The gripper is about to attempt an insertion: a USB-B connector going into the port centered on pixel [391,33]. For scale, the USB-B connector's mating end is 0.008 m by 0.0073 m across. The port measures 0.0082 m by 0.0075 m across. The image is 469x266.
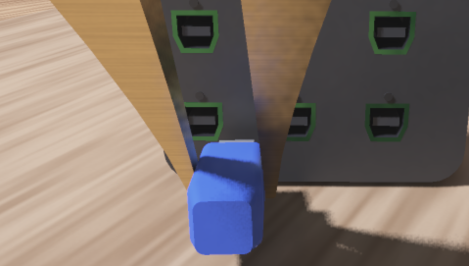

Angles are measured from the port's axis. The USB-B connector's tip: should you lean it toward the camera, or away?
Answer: toward
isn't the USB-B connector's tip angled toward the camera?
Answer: no
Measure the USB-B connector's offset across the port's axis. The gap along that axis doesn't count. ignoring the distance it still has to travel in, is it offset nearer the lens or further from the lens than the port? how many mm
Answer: further from the lens, 26.0 mm
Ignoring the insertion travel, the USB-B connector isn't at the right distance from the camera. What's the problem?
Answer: It's too far from the camera.
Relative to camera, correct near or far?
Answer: Near
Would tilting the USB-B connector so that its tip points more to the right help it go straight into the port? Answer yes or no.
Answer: yes
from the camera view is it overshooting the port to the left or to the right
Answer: to the left
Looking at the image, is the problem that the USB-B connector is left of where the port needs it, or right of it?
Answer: It's left of it.
